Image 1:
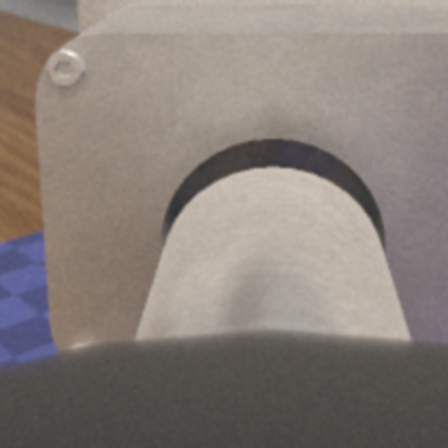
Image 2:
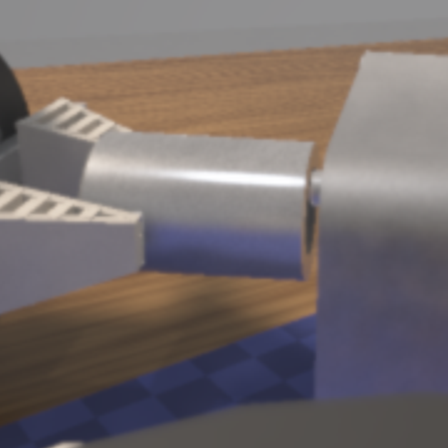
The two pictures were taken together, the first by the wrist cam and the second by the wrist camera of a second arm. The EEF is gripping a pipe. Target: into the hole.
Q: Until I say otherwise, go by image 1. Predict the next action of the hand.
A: It's lined up and straight, so guide it straight in.
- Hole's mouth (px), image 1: [273, 246]
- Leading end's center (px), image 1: [273, 273]
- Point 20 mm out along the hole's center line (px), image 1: [273, 302]
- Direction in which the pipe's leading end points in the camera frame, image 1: [0.00, -0.22, 0.97]
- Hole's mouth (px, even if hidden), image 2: [353, 213]
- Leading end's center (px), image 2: [311, 211]
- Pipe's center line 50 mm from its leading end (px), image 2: [114, 200]
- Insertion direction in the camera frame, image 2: [1.00, 0.06, 0.01]
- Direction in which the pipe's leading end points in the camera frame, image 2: [1.00, 0.06, 0.01]
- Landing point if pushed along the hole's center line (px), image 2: [353, 213]
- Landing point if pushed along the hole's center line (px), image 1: [273, 246]
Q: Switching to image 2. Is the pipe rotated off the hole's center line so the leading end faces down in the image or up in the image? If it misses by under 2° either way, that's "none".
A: none
